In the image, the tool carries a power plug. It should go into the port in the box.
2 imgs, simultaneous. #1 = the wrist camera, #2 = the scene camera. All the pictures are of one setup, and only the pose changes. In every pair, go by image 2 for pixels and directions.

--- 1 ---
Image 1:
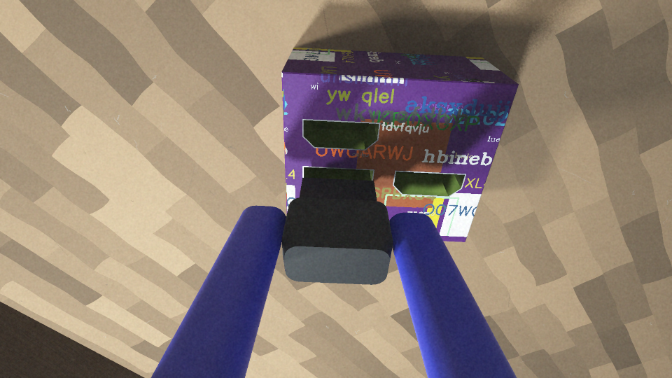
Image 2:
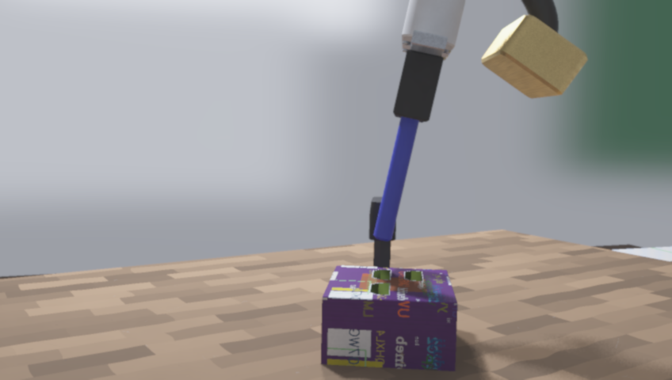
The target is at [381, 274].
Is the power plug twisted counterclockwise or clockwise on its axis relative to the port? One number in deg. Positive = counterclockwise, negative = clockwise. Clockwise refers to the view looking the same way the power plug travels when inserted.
0
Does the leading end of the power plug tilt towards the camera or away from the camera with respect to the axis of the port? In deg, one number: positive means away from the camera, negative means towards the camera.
0
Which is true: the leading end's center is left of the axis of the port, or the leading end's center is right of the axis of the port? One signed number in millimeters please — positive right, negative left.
0.0
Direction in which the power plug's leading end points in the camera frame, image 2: [-0.02, 1.00, 0.09]

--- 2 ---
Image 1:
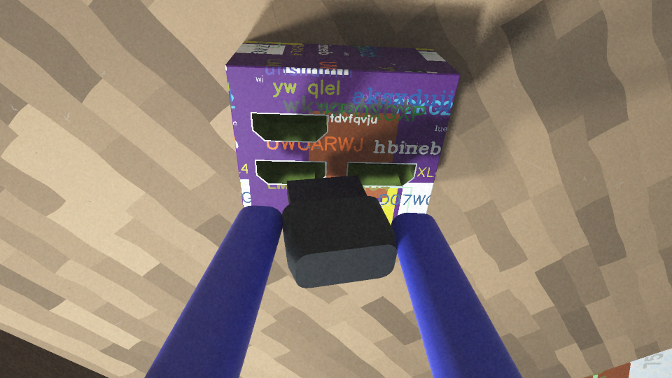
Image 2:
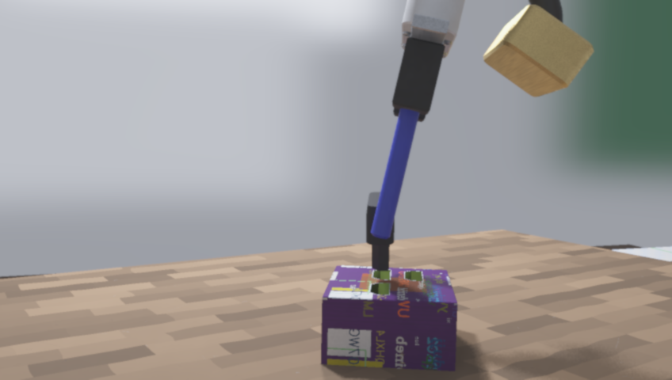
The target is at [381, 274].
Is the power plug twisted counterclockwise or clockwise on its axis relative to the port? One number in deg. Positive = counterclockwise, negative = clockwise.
0
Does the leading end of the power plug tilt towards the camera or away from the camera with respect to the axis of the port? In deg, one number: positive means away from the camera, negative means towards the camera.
+10
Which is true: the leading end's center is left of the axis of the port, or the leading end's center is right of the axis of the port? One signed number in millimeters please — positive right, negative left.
-0.7
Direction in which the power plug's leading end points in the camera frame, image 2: [0.02, 0.97, 0.26]

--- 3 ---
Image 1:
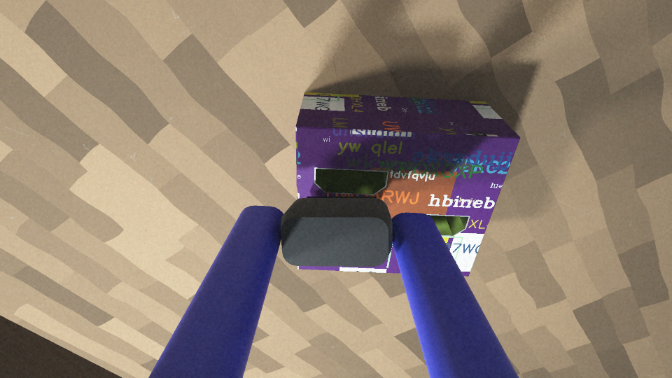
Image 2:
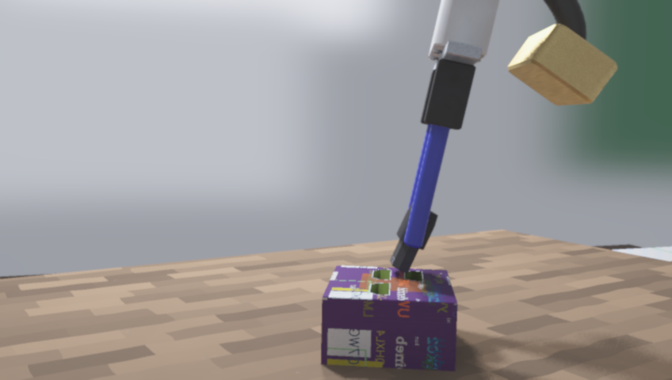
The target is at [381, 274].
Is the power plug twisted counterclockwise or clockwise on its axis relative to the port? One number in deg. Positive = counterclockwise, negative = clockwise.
+5
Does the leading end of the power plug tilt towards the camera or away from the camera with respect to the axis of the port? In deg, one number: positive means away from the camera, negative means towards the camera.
-4
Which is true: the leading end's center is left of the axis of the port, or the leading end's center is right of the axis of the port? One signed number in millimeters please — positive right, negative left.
+8.7
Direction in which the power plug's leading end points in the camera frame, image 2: [-0.42, 0.91, 0.04]

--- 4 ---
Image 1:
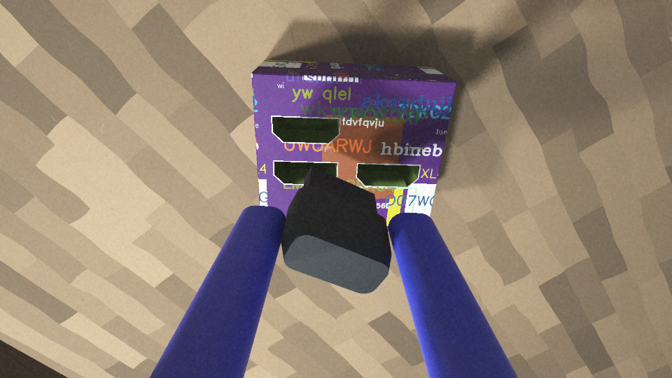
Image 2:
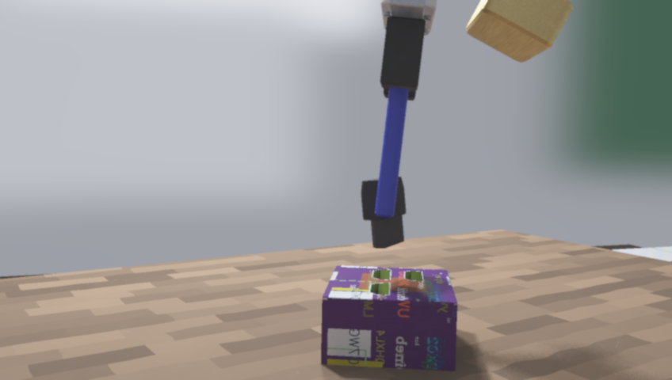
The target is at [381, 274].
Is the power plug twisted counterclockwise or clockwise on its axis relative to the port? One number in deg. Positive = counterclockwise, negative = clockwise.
-24
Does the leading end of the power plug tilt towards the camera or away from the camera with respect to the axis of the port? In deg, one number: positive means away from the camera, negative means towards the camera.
-2
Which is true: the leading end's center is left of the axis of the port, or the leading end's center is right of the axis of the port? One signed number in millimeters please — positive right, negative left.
+2.7
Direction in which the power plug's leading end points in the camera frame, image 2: [0.08, 1.00, 0.04]

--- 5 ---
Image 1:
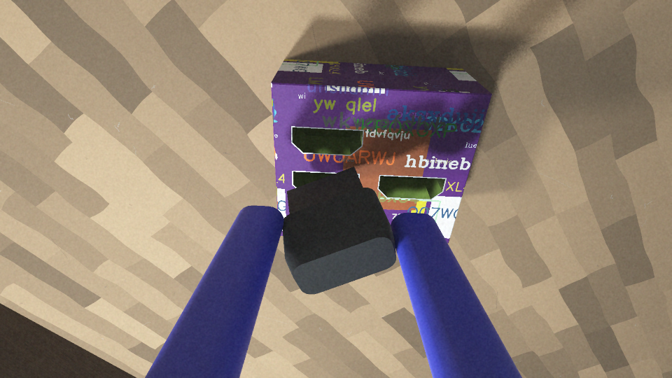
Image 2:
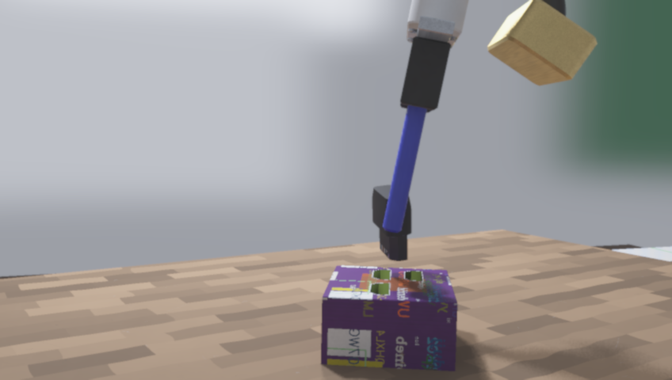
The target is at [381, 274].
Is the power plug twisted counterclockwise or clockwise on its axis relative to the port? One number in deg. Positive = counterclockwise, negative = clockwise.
+20
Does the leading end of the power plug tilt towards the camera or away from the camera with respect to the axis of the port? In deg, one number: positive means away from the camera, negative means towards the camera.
+11
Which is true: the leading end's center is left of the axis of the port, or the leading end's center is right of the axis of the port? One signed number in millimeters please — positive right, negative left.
+5.5
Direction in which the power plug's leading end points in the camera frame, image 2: [0.04, 0.96, 0.27]

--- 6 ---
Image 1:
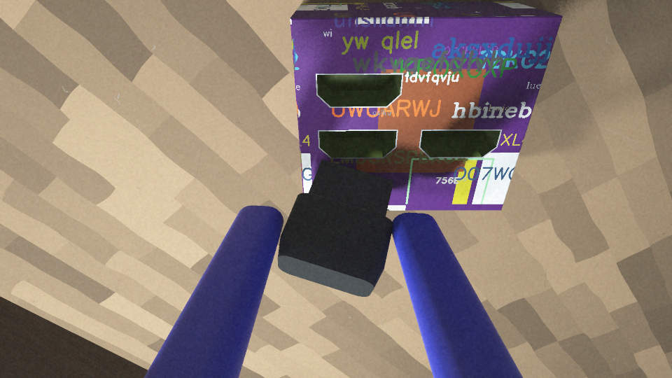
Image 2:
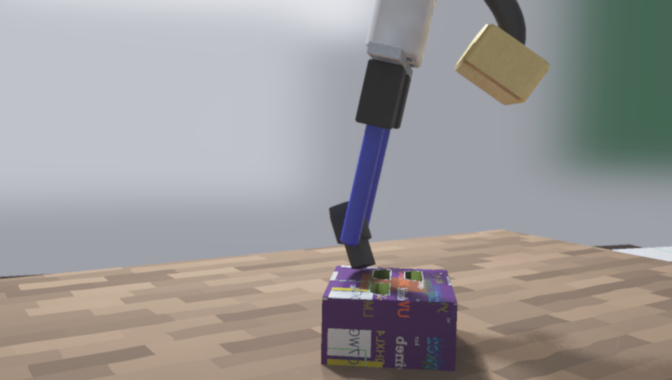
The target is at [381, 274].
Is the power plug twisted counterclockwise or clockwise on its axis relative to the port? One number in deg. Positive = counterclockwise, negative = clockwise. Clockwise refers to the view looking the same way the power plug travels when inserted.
-10
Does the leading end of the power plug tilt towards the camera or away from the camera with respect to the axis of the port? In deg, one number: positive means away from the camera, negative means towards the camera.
-17
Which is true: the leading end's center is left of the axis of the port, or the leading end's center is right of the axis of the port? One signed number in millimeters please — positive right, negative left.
-10.2
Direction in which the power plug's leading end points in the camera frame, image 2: [0.29, 0.94, -0.21]
